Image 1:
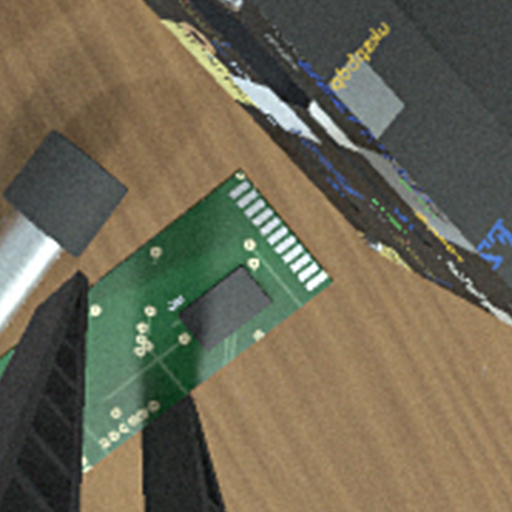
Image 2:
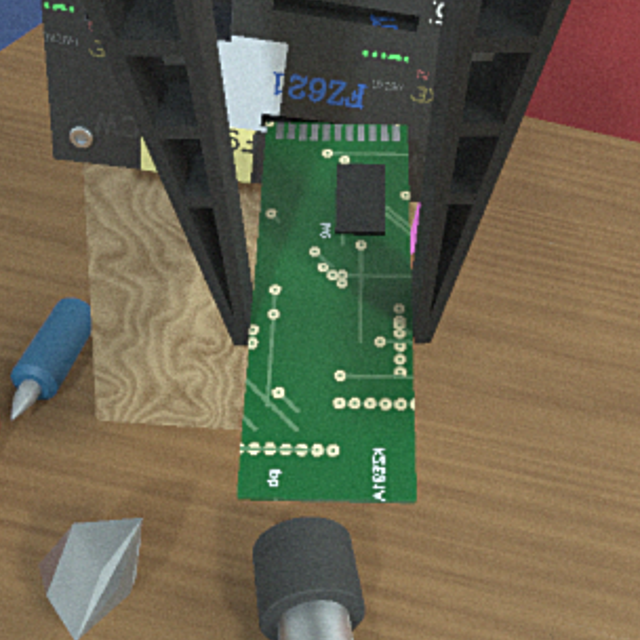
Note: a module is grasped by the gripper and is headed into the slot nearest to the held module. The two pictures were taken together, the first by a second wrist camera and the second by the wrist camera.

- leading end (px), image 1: (286, 224)
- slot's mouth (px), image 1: (314, 163)
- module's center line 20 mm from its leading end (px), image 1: (194, 295)
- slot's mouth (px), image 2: (327, 128)
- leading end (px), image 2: (337, 126)
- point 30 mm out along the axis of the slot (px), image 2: (338, 209)
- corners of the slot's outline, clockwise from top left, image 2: (261, 113), (394, 130), (391, 144), (260, 126)
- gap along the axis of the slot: 11.9 mm
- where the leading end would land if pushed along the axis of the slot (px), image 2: (332, 98)
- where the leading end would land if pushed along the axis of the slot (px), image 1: (331, 171)

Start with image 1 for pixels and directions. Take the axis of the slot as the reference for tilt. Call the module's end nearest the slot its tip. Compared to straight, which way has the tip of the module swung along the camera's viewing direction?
Toward the camera

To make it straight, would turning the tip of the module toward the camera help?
No

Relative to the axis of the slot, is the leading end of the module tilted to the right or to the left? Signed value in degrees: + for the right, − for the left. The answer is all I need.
12

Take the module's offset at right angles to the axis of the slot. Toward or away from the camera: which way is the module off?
Toward the camera

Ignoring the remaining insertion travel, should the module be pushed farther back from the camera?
Yes.

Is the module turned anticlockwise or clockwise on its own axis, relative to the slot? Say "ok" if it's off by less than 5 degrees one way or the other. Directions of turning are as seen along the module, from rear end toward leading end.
anticlockwise
